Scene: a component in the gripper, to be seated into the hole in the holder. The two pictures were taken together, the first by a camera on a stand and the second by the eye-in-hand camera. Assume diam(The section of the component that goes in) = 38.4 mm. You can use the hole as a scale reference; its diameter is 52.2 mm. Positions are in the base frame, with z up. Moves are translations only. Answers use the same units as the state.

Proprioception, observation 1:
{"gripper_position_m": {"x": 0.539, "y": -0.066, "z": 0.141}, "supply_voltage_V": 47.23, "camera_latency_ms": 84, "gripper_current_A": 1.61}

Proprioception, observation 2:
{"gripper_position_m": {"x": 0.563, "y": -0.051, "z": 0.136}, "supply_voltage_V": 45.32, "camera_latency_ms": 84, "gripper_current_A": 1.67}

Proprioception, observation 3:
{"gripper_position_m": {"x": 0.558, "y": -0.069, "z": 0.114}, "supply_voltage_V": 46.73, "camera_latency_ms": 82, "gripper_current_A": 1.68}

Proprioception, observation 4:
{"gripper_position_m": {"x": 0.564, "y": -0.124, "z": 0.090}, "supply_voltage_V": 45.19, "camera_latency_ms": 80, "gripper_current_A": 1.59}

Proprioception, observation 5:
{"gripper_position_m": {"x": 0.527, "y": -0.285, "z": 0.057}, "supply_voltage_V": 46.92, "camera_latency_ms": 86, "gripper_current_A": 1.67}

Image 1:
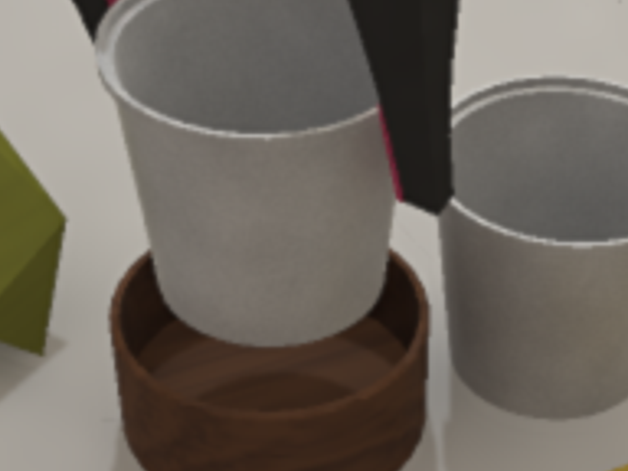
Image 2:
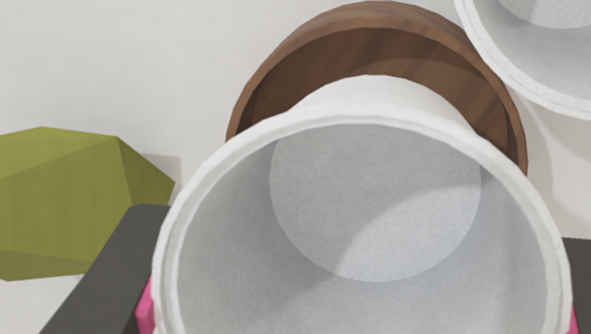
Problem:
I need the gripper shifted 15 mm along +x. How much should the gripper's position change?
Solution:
{"x": 0.015, "y": 0.000, "z": 0.000}
